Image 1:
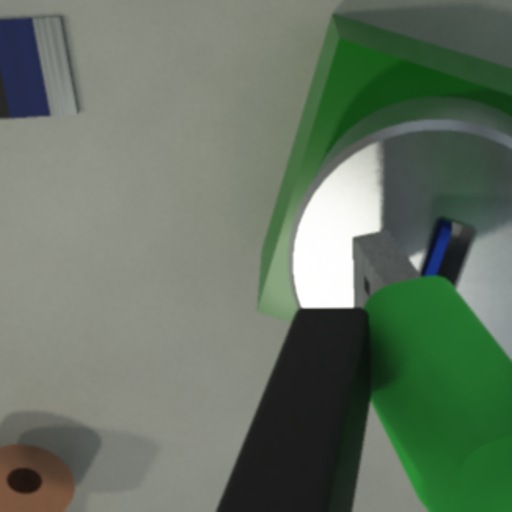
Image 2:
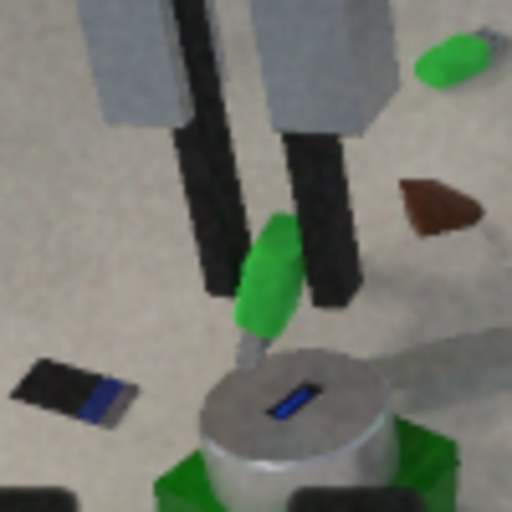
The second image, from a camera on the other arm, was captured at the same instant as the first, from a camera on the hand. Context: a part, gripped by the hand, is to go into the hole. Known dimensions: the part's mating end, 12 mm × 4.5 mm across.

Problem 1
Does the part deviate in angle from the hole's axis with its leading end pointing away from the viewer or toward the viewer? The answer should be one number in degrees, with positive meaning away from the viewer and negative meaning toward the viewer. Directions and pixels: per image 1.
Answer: -5
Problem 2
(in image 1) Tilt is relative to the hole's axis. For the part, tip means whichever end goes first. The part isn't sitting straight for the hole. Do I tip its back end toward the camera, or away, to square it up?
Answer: Toward
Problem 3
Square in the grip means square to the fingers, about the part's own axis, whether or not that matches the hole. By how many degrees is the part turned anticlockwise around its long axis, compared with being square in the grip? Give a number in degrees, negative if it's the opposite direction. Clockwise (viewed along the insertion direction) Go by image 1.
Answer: -2
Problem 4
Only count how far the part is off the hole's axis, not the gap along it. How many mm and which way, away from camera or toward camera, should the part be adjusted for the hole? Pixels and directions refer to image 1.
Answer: 1.9 mm away from the camera.
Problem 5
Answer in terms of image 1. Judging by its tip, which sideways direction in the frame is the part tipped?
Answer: Left
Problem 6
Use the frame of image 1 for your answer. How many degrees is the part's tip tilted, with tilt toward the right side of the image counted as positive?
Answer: -25°
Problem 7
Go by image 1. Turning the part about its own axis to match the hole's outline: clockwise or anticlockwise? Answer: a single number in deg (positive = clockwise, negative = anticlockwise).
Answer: 19
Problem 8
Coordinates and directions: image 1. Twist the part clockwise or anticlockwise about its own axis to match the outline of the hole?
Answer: clockwise
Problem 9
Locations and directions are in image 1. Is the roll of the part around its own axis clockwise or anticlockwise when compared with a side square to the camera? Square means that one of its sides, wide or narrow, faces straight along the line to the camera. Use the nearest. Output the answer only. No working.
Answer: clockwise
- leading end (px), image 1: (370, 276)
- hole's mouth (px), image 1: (442, 265)
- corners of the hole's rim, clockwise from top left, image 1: (439, 217), (475, 229), (444, 312), (409, 301)
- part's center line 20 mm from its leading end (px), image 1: (436, 382)
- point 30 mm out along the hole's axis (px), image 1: (439, 399)
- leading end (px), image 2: (256, 349)
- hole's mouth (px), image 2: (295, 401)
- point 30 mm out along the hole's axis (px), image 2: (271, 275)
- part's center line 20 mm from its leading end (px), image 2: (272, 284)
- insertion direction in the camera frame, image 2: [0.19, 0.88, 0.43]
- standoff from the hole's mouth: 9.5 mm
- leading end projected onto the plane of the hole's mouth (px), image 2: (264, 387)
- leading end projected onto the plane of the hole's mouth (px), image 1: (377, 244)
